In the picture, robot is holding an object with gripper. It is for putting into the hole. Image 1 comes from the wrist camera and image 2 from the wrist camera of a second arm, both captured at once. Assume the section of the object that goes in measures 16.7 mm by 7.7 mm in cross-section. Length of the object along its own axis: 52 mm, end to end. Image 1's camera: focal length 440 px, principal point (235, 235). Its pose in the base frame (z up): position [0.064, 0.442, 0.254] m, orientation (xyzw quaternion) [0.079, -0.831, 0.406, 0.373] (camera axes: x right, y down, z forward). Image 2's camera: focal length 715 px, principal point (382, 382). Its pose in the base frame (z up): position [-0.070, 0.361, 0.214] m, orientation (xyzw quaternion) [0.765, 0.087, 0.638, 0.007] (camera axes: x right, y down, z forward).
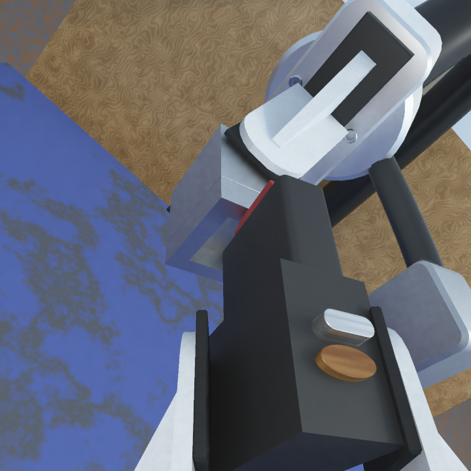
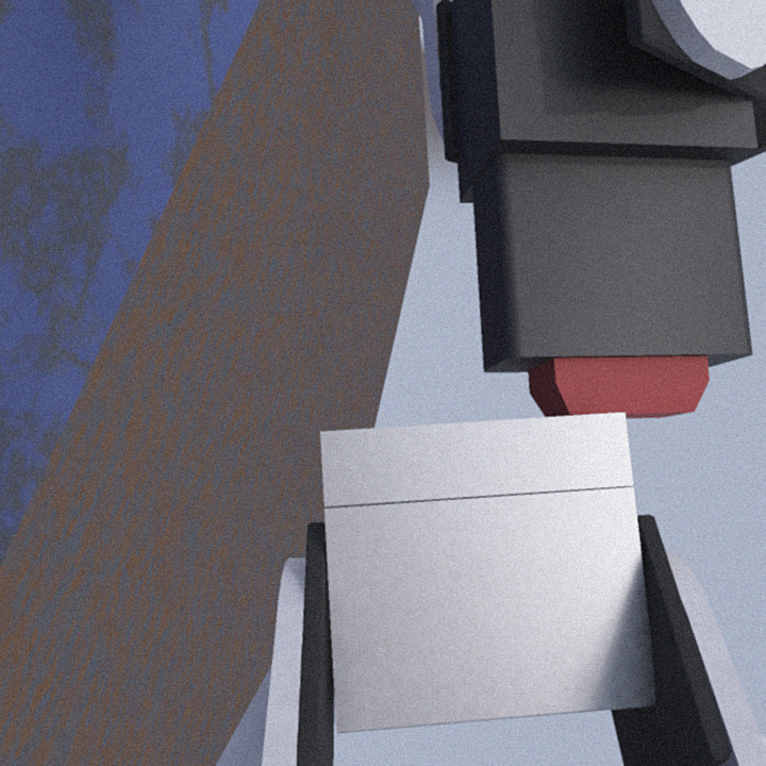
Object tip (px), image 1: (266, 205)
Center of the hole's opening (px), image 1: (225, 246)
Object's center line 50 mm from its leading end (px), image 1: (295, 453)
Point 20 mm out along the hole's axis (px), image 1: (226, 319)
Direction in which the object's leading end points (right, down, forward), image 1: [-0.04, -0.76, 0.65]
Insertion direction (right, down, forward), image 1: [-0.02, -0.77, 0.63]
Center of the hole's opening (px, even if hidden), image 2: (458, 429)
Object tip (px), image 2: (619, 416)
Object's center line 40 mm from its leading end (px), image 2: (588, 68)
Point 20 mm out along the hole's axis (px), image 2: (443, 246)
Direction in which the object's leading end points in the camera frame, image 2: [0.04, 0.99, -0.14]
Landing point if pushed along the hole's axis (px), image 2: (619, 419)
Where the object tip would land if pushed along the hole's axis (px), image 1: (266, 204)
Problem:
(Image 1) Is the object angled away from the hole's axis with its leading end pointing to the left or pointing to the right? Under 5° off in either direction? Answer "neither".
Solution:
neither
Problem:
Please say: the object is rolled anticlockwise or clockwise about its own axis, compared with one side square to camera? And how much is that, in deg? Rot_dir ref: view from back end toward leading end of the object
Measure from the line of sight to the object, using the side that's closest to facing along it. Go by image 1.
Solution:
Clockwise, 33.9°
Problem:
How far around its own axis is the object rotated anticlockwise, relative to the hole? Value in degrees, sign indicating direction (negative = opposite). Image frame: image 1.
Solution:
5.7
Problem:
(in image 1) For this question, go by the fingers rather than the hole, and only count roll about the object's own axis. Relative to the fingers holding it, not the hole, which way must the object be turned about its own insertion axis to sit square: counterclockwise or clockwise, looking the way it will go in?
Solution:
Counterclockwise
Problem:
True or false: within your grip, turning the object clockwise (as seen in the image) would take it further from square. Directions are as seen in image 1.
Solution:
True
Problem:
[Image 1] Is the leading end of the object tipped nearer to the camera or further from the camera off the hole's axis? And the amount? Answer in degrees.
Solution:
Further, 1.3°
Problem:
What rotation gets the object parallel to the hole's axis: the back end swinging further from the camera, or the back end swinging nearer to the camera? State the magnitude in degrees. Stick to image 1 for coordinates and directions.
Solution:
Further, 1.3°
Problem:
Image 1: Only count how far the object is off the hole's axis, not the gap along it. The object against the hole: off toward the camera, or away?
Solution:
toward the camera
